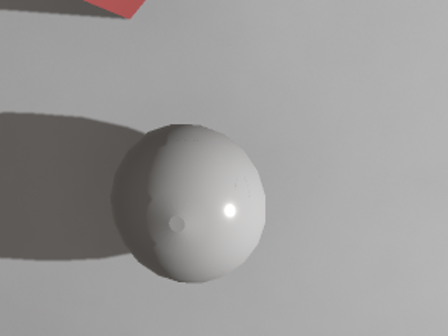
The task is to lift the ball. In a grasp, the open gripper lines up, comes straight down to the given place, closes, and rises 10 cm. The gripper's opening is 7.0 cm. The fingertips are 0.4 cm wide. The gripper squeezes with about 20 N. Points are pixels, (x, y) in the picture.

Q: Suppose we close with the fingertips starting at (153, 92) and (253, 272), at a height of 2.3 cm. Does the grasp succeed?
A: Yes
